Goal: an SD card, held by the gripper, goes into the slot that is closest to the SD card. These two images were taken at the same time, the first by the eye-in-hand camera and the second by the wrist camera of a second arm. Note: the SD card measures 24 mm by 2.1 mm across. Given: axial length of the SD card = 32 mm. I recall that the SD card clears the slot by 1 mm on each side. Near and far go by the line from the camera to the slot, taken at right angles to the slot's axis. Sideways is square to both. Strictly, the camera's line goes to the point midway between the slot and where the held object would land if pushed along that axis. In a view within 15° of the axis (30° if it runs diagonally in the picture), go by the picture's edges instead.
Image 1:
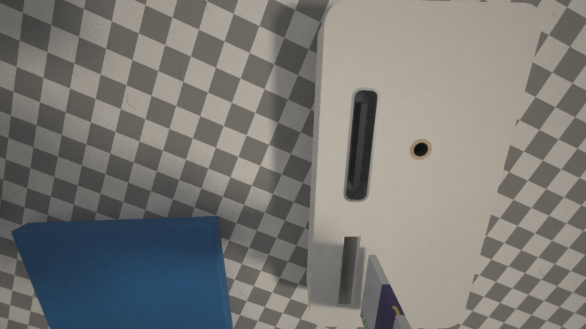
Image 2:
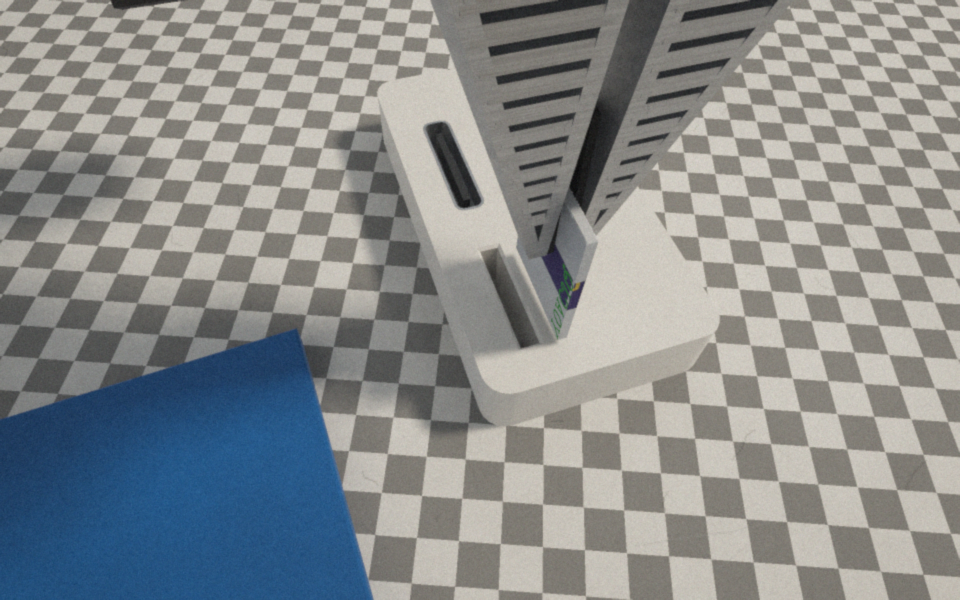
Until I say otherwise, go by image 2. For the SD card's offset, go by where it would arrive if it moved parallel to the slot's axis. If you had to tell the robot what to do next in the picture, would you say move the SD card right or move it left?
I'd say move it left.
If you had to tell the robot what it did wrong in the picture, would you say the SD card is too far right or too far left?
I'd say it's too far right.
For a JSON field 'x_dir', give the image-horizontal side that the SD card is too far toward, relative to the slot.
right
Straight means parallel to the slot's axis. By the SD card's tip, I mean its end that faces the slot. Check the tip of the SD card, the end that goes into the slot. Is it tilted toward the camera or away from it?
Away from it
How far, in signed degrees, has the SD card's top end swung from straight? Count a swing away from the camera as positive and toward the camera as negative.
-2°
